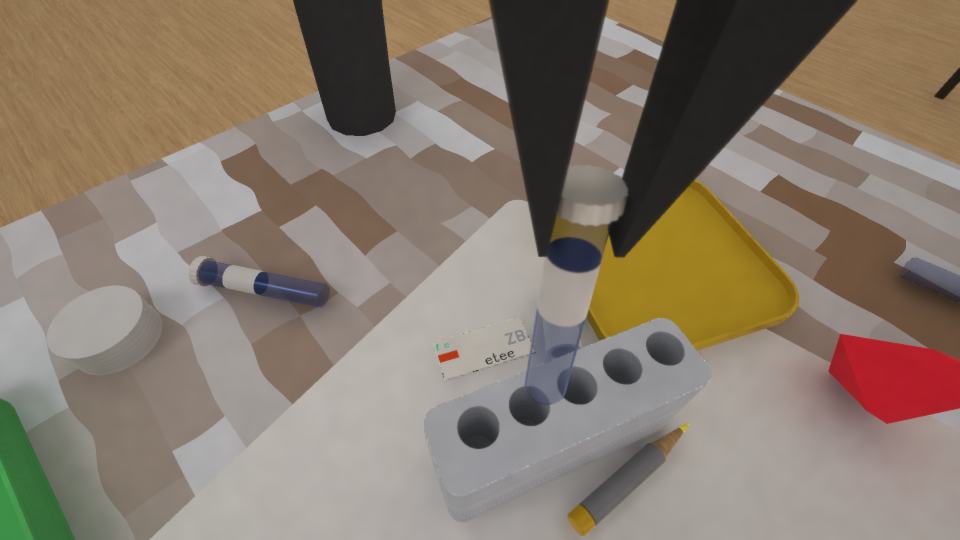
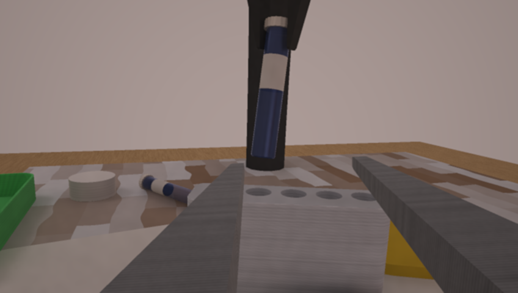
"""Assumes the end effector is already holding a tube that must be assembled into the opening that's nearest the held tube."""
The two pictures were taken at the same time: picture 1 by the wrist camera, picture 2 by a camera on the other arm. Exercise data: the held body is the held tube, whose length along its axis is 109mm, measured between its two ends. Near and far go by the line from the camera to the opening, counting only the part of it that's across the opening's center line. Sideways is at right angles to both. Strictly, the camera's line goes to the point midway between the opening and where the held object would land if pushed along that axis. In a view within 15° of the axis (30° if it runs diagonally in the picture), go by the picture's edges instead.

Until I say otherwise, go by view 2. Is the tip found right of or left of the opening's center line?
right

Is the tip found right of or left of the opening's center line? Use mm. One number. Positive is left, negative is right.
-2.5

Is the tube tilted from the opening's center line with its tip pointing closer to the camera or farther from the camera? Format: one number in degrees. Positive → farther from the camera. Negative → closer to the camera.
-10

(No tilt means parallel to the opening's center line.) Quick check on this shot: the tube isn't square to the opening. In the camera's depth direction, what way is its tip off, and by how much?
Toward the camera, 10°

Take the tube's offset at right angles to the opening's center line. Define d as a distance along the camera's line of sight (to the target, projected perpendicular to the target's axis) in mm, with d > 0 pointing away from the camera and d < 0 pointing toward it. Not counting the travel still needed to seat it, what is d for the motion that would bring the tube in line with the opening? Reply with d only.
4.2

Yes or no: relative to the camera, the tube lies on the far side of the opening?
No

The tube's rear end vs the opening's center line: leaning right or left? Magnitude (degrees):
5° right
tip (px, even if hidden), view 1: (545, 387)
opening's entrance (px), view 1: (529, 405)
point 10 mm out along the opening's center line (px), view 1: (531, 398)
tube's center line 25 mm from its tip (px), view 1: (552, 354)
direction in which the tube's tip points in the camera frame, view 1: [-0.03, 0.75, 0.66]
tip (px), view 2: (262, 157)
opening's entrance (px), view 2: (258, 191)
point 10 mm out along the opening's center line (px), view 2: (258, 180)
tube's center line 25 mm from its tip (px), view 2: (266, 126)
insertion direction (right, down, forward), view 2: [-0.03, 0.98, 0.19]
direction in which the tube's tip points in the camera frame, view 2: [-0.13, 0.99, 0.02]
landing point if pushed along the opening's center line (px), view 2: (261, 193)
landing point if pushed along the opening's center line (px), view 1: (537, 410)
